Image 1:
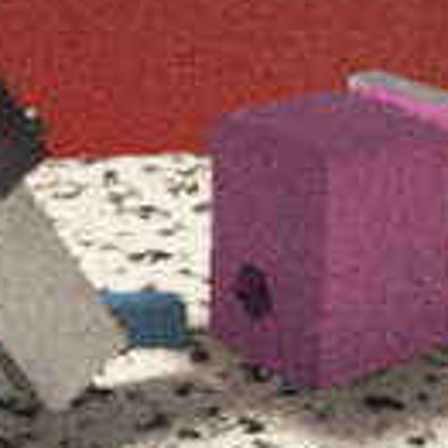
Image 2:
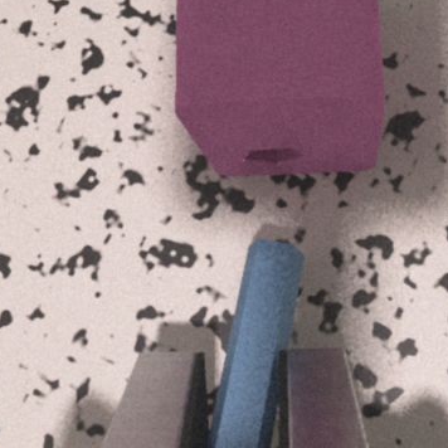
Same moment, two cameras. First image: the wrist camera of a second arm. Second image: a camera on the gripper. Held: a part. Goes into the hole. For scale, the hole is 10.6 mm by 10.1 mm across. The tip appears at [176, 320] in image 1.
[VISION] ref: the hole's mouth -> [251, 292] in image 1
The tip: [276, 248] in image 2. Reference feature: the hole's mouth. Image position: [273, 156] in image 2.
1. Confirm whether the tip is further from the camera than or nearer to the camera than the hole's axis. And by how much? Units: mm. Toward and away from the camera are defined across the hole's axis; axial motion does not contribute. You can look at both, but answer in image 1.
1 mm further
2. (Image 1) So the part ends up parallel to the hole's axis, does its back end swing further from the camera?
no
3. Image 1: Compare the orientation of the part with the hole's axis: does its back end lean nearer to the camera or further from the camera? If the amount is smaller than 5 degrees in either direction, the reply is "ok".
further
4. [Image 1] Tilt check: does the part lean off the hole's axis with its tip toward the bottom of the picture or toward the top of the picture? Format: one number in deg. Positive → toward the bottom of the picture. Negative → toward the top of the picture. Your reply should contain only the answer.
13
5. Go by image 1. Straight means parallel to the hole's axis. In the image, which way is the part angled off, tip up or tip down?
Tip down
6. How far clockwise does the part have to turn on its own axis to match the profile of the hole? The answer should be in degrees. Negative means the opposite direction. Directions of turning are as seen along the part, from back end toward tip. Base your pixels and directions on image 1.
-4
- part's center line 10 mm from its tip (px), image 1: [121, 322]
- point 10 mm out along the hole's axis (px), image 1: [205, 305]
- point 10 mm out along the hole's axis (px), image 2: [275, 213]
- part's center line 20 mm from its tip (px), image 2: [253, 367]
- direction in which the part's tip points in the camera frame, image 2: [0.18, -0.90, 0.39]
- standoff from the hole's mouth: 16 mm
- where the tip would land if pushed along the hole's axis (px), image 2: [274, 158]
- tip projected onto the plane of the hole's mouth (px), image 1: [251, 298]
